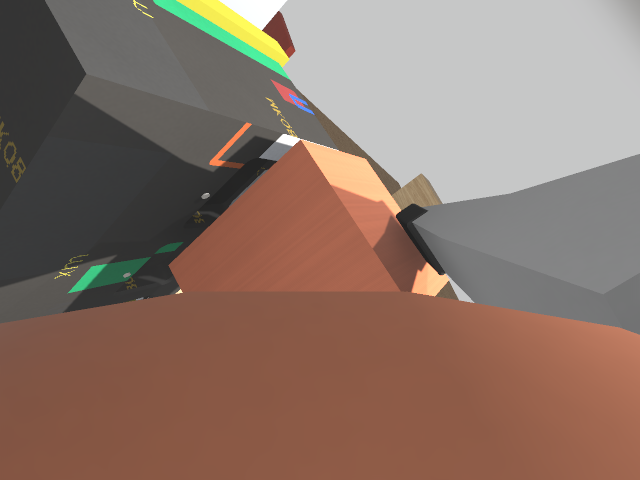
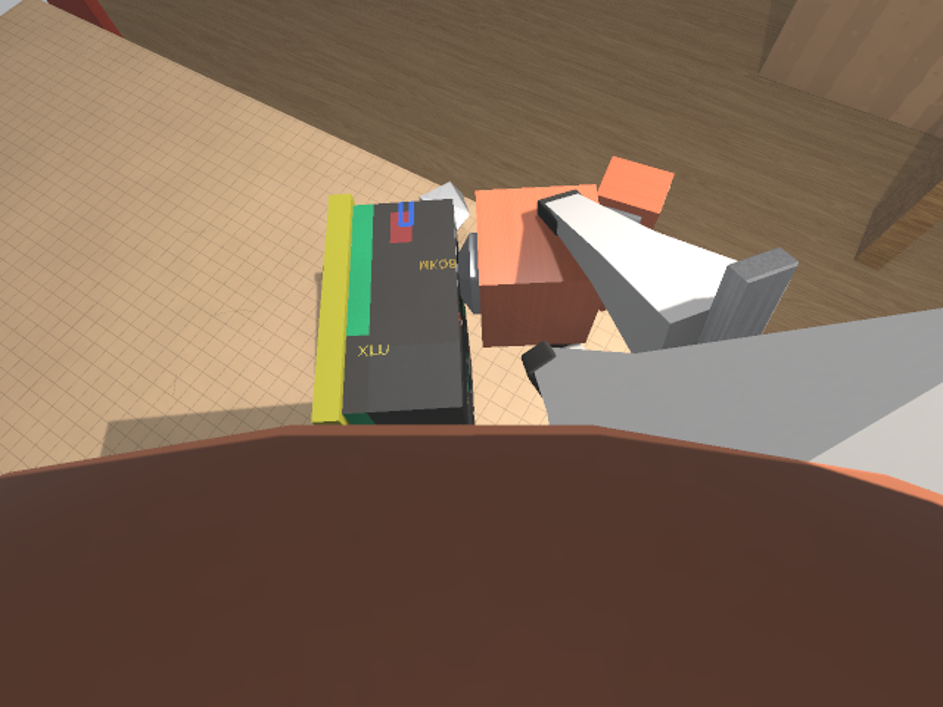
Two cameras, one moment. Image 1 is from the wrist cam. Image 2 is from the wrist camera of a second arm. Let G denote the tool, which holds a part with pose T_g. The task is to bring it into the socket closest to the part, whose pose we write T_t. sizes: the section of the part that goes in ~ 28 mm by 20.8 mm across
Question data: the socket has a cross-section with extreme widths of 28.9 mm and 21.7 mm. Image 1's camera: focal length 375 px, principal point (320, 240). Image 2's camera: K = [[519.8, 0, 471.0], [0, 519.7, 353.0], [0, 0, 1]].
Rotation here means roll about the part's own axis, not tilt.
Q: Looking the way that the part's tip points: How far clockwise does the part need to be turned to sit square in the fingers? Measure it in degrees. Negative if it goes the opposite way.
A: +18
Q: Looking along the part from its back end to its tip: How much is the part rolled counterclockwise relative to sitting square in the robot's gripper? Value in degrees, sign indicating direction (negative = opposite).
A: +18
